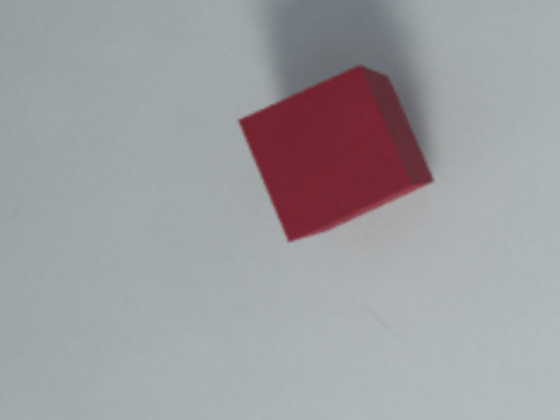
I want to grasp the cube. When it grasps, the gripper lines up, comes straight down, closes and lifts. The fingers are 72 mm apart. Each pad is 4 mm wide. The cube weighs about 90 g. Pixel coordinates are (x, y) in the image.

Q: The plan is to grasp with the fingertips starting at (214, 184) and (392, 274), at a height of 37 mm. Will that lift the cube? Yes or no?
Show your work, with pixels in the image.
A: Way in: clear.
The fingers overlap it by 10 mm from their tips.
They meet a corner or a slope.
That's too steep for friction to hold.
Answer: No
